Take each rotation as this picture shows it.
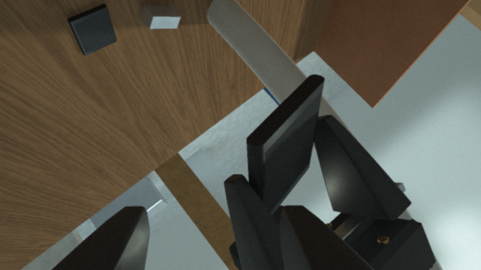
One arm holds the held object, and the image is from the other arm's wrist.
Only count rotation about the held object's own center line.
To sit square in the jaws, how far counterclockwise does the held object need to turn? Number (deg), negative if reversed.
-13
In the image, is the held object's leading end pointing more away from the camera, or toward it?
toward
